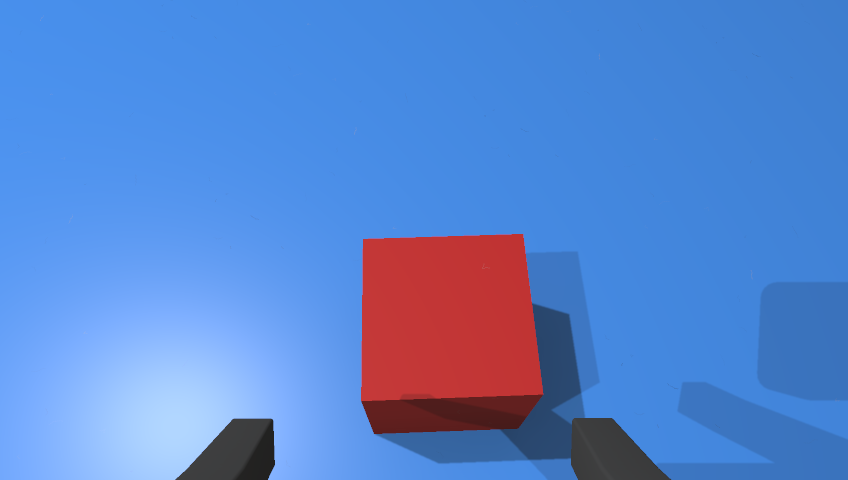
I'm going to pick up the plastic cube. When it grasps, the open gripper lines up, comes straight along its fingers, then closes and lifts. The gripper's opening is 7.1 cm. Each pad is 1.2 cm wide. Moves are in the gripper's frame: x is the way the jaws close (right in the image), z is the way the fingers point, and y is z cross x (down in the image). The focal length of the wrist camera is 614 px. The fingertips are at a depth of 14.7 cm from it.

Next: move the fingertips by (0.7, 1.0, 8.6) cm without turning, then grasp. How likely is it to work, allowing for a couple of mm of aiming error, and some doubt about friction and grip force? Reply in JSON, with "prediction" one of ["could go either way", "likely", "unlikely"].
{"prediction": "could go either way"}

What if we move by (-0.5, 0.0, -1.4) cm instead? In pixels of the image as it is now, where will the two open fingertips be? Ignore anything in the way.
(234, 472) and (562, 472)

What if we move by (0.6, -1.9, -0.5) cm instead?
(294, 373) and (607, 372)

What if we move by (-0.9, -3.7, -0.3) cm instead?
(224, 295) and (539, 295)

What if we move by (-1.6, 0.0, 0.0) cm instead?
(207, 443) and (505, 442)
